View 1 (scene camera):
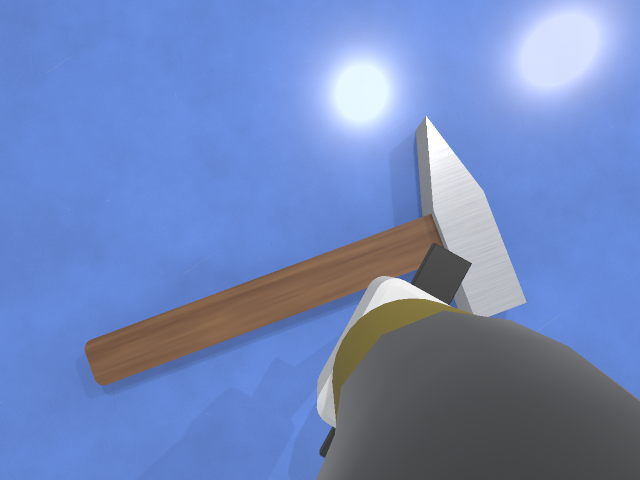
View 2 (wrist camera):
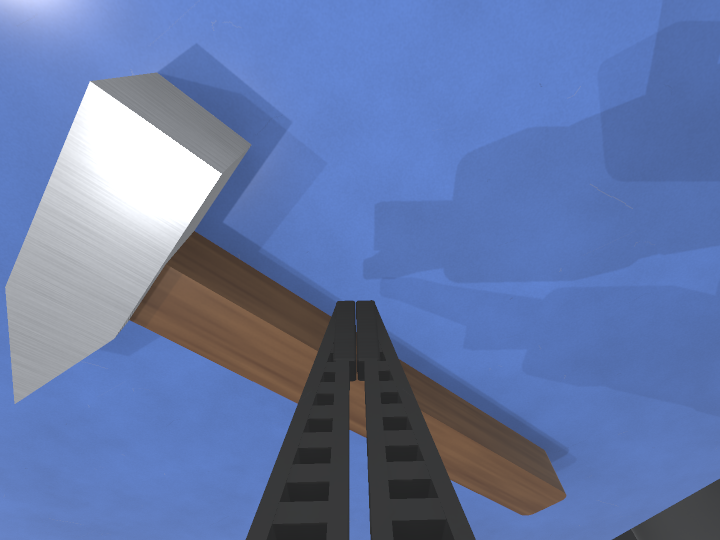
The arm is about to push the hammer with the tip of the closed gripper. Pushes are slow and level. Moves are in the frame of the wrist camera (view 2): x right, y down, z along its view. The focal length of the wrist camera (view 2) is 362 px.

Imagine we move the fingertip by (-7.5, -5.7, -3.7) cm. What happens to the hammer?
It slides, and turns counterclockwise by about 40° (seen from above).

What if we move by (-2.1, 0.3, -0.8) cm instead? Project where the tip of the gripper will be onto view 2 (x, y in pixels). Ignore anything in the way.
(288, 323)

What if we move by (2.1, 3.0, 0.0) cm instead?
(417, 399)

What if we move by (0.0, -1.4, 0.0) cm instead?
(355, 269)

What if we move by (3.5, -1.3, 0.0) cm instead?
(459, 272)

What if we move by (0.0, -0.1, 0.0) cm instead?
(355, 307)
